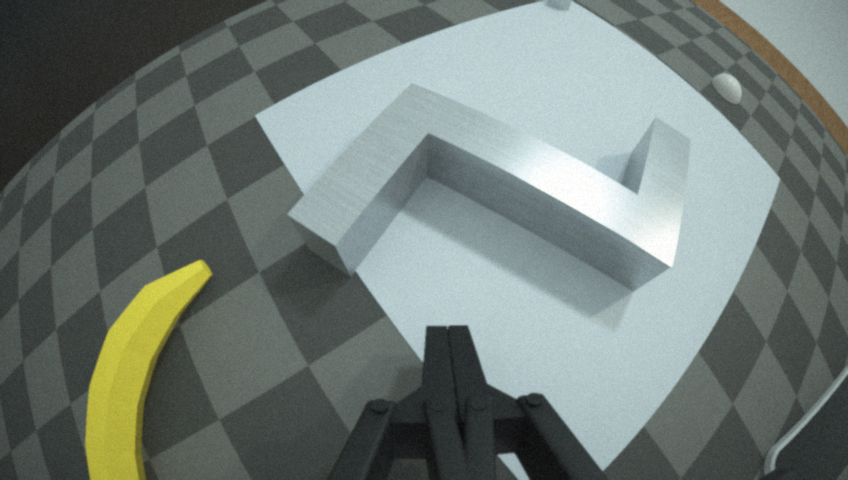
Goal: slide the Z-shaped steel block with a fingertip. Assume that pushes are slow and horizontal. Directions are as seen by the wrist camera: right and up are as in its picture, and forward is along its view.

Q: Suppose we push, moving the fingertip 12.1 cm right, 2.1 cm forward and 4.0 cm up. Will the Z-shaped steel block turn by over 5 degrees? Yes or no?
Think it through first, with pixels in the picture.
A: The push goes from (446, 344) to (682, 236).
In the picture, it goes mostly right.
The center of mass is at (528, 183).
The push's line passes below the center of mass.
Pushing right, below the center of mass, turns it counterclockwise.
Answer: Yes

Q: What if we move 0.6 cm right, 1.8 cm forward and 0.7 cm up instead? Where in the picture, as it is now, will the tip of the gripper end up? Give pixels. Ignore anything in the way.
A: (458, 315)

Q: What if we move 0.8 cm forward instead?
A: (445, 338)
